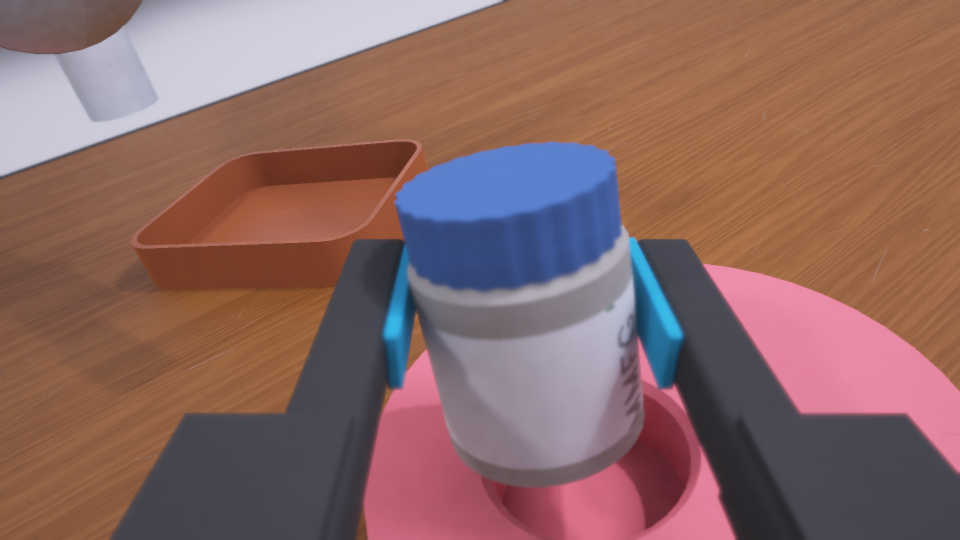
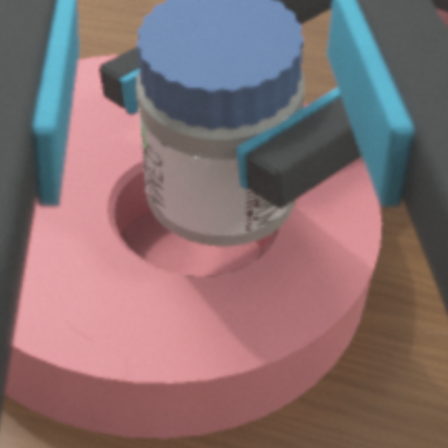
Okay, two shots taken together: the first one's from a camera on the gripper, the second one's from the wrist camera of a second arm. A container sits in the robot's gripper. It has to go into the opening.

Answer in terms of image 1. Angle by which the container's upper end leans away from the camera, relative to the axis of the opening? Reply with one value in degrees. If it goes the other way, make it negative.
+8
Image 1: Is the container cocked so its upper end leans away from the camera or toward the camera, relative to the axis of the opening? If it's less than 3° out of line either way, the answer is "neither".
away
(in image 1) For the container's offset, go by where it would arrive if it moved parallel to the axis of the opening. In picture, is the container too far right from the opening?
No
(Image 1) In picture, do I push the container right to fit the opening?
Yes
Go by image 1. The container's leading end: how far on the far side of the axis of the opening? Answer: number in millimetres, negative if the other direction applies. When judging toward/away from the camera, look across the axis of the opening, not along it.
-2.3
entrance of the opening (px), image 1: x=585, y=446
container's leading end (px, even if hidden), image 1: x=545, y=421
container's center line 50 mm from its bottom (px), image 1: x=507, y=200
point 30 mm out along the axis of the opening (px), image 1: x=572, y=345
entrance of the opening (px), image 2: x=193, y=209
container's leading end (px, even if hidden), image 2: x=221, y=190
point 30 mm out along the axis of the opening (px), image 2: x=201, y=127
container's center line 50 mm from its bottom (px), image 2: x=219, y=49
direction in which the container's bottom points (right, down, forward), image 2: [0.06, 0.78, 0.63]
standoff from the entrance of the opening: 12.0 mm
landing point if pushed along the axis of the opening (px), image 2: x=217, y=222
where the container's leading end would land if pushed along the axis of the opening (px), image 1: x=552, y=458
